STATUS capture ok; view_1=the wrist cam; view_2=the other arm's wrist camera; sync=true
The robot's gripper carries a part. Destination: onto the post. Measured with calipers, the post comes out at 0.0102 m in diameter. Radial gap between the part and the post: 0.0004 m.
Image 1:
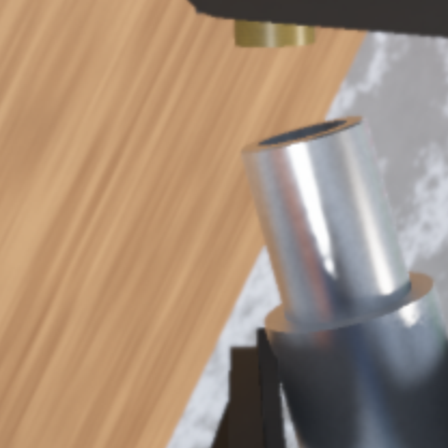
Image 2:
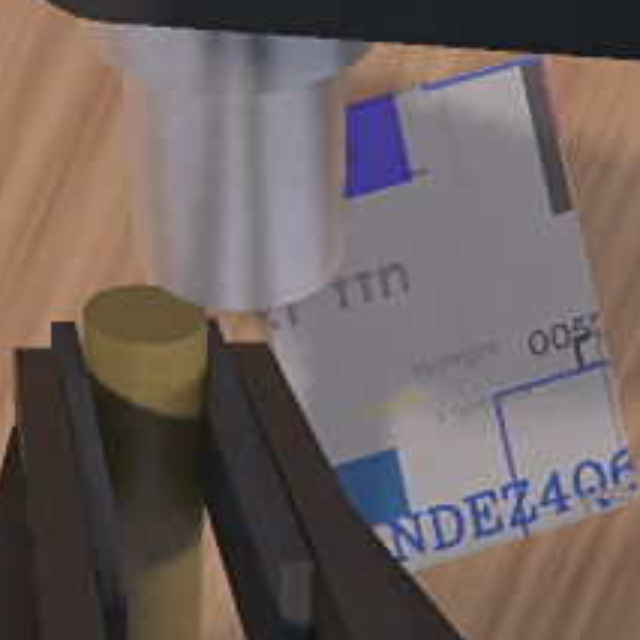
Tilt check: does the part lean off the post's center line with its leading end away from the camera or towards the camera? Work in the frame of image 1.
Away
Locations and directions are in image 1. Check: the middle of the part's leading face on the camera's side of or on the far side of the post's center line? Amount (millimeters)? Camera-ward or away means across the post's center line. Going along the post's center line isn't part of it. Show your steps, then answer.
Image 1: leading end at (302, 132), post at (274, 43)
Image 2: leading end at (237, 244), post at (144, 313)
Let g be the gap along the axis, d the offset away from image 1's camera, and s the offset to the right in image 1
s ≈ 3.0 mm
In image 1 it looks 10.6 mm out along the axis: 1.0 g - 0.08 d = 10.6
In image 2 it looks 6.9 mm across the axis (right is positive): -0.89 d - 0.45 s = 6.9
Solving: g = 9.9 mm, d = -9.3 mm
Answer: 9.3 mm to the camera's side
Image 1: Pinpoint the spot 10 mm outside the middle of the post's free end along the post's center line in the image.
(277, 122)
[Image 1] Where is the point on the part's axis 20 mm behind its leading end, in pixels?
(346, 294)
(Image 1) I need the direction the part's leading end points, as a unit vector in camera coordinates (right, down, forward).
[-0.27, -0.96, -0.04]
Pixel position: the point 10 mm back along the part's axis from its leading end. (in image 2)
(234, 137)
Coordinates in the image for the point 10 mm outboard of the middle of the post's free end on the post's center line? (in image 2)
(145, 203)
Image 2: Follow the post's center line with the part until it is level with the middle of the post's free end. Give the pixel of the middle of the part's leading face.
(234, 359)
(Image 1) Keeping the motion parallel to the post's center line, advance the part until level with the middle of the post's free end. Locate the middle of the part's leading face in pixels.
(299, 49)
